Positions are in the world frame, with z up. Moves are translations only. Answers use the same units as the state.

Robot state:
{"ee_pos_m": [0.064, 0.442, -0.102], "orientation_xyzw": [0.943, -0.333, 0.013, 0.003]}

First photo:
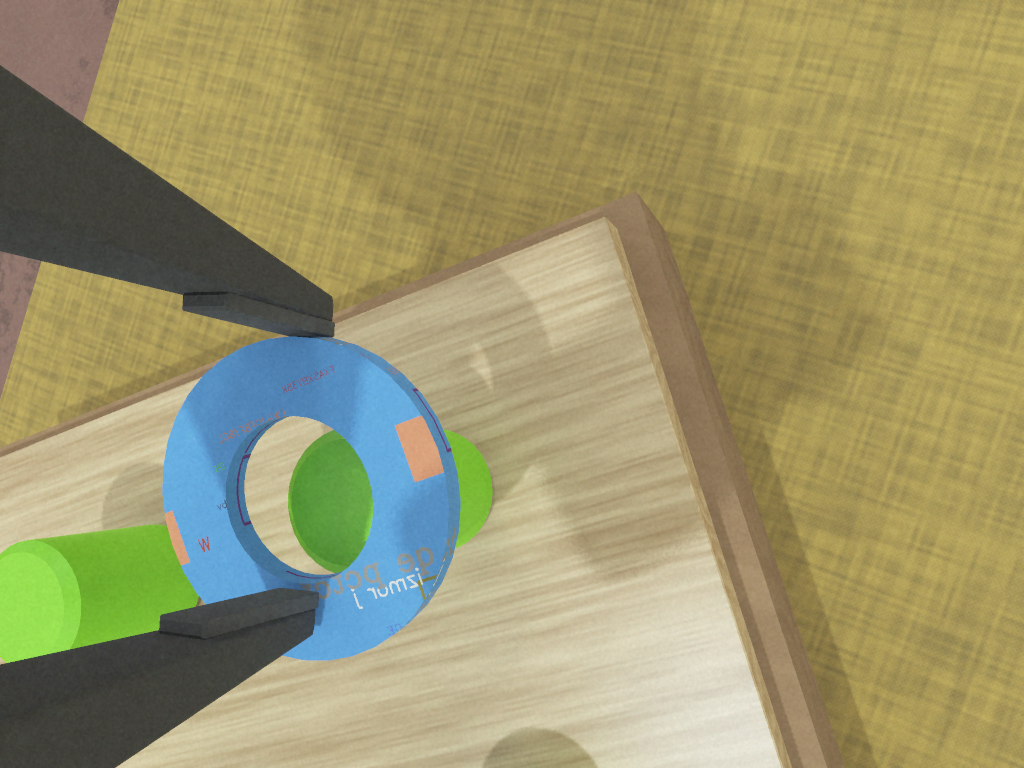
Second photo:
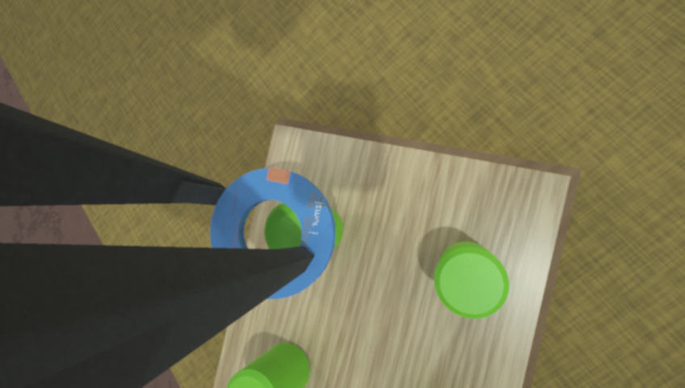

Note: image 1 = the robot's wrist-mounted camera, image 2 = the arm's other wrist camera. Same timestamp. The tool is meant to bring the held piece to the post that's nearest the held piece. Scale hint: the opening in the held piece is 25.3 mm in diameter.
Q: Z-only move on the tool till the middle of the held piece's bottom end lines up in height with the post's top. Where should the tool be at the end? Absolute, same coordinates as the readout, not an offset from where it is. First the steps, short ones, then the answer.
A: Now at [0.064, 0.442, -0.102]
Move by [0.000, 0.000, -0.008]
x: 0.064 + 0.000 = 0.064
y: 0.442 + 0.000 = 0.442
z: -0.102 - 0.008 = -0.110
Answer: [0.064, 0.442, -0.110]
